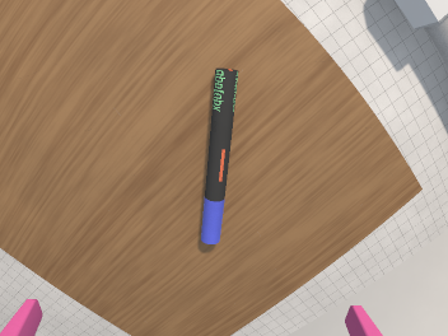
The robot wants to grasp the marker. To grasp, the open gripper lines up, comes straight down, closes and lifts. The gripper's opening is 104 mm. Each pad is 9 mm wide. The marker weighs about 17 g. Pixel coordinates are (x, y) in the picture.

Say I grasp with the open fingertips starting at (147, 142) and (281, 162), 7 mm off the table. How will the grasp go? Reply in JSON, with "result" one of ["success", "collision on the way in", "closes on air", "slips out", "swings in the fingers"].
{"result": "success"}
